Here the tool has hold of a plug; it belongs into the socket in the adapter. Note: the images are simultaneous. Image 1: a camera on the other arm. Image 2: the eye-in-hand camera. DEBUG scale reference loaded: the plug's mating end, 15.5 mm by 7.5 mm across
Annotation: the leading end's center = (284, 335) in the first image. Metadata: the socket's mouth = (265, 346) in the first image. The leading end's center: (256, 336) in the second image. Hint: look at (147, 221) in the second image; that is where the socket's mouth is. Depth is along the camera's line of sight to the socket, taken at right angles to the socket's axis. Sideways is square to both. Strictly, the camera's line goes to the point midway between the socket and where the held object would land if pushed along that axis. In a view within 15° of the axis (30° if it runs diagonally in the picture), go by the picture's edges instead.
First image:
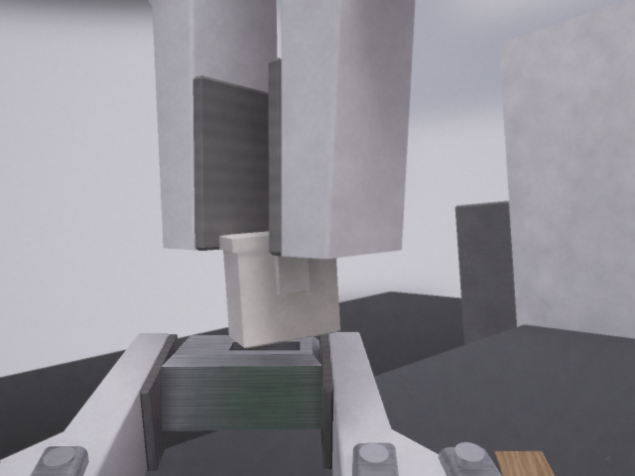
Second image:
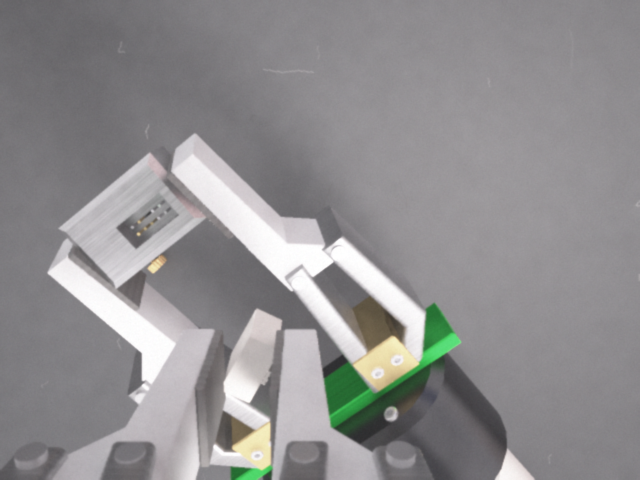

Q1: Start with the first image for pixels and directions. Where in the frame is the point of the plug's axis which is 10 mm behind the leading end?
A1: (280, 271)
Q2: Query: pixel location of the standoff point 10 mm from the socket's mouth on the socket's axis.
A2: (265, 303)
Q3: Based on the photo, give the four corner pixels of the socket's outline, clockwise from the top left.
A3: (233, 342), (300, 341), (300, 350), (228, 350)
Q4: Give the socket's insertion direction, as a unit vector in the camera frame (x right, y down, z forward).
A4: [0.00, 1.00, 0.05]
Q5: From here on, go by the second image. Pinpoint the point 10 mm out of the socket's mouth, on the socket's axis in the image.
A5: (136, 231)
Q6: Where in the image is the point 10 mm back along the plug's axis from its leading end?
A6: (252, 356)
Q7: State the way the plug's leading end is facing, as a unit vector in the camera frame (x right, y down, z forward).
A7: [0.00, -0.35, 0.94]
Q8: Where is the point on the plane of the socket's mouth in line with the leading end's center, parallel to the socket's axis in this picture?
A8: (260, 317)
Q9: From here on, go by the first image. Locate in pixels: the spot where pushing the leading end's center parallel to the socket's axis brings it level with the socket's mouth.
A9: (285, 411)
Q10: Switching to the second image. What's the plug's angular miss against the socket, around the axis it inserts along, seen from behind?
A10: 24.0 degrees counterclockwise
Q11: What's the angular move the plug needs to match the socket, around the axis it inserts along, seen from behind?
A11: 24.0 degrees clockwise
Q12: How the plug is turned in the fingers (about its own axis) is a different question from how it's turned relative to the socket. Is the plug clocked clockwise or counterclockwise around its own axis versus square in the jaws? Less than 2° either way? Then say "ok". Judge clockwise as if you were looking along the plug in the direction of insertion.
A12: clockwise
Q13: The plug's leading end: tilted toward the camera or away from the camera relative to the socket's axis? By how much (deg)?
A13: 3.8° toward
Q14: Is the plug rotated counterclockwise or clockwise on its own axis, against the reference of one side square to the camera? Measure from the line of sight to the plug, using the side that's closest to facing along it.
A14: clockwise
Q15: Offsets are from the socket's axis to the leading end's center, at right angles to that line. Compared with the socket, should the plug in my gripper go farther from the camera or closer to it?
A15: It should go closer to the camera.
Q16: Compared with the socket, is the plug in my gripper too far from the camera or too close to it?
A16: It's too far from the camera.
